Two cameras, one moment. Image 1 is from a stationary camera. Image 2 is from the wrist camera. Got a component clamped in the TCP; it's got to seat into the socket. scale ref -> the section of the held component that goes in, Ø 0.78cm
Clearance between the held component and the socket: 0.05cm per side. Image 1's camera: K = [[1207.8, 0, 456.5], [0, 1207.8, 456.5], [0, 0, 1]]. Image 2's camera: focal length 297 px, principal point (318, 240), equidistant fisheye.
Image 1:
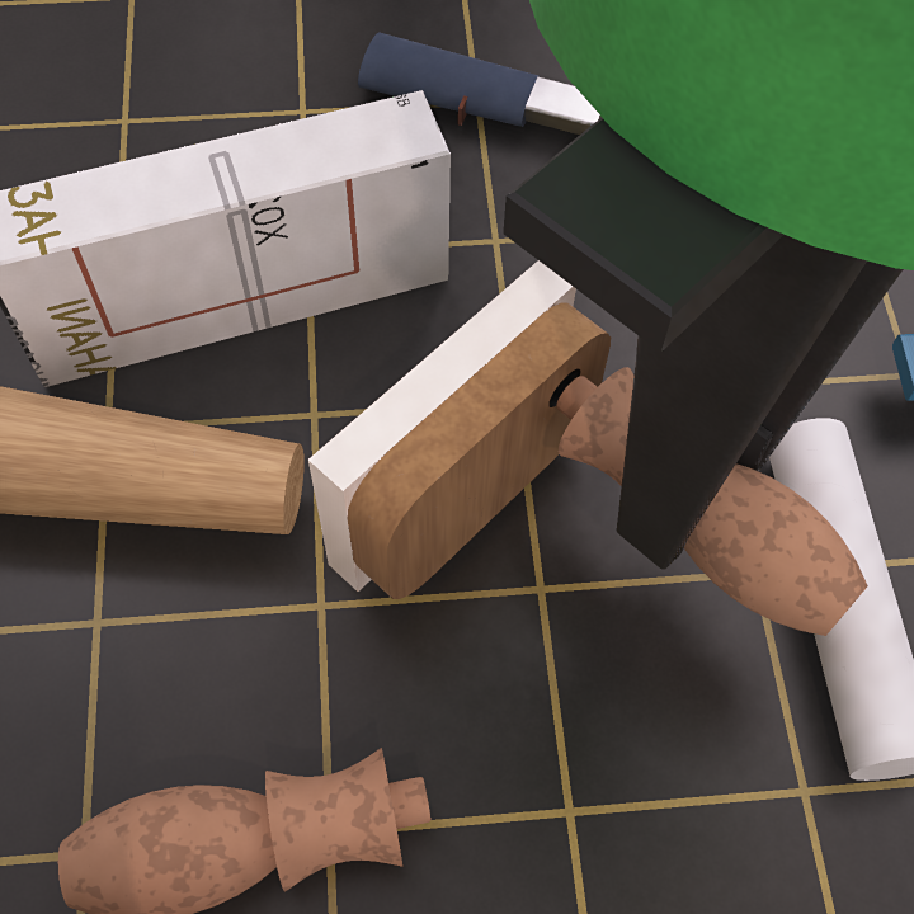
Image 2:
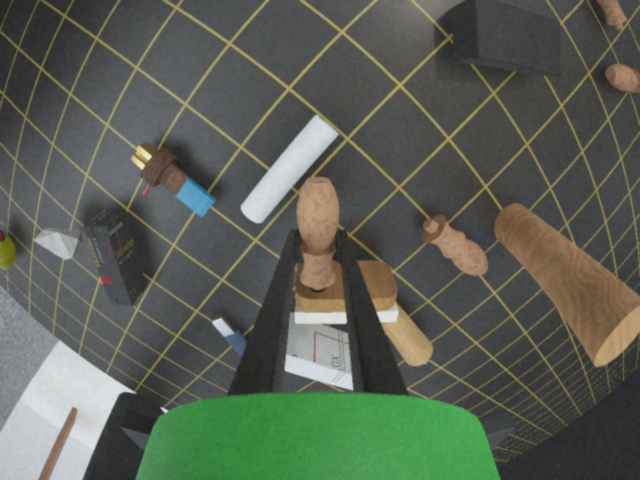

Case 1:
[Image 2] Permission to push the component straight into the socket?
Yes. It's lined up and straight, so push it straight in.
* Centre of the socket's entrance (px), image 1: (564, 388)
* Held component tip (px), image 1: (569, 392)
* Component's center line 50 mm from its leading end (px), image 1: (788, 564)
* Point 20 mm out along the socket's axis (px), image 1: (648, 454)
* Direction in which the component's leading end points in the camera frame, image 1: [-0.72, -0.61, 0.31]
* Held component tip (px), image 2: (318, 286)
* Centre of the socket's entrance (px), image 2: (318, 287)
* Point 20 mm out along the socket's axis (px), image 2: (318, 258)
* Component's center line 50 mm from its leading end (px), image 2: (318, 203)
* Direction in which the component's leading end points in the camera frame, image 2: [0.00, 0.88, 0.48]
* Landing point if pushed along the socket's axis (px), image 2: (318, 287)
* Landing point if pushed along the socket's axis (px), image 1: (564, 388)
